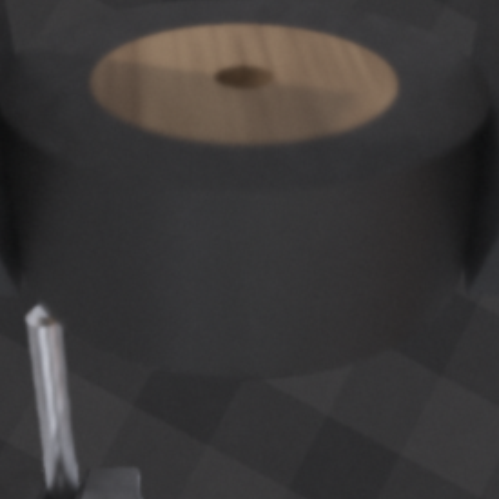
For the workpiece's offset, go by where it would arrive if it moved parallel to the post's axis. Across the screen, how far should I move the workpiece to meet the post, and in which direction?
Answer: 17.9 mm to the left
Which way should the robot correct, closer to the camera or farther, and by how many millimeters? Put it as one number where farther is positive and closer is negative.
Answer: +11.5 mm
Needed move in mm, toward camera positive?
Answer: -11.5 mm
